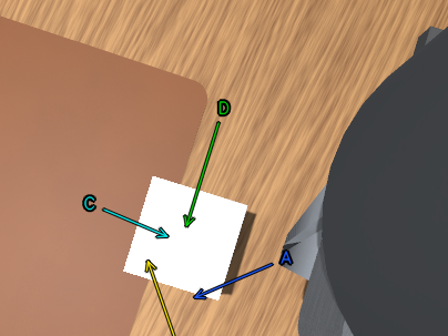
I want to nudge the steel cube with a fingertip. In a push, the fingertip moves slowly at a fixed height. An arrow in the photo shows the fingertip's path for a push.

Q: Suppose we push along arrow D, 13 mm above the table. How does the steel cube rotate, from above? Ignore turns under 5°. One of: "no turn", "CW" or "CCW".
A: no turn
